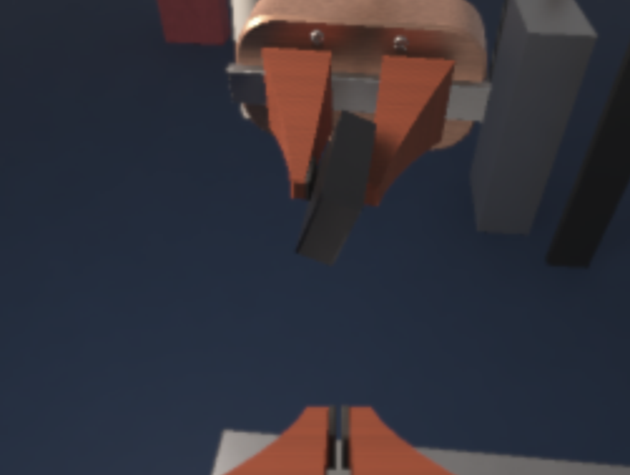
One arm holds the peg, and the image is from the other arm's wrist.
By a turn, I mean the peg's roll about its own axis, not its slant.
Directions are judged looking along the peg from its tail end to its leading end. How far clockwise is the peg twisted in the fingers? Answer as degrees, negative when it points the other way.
-20
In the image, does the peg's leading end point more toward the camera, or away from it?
Toward
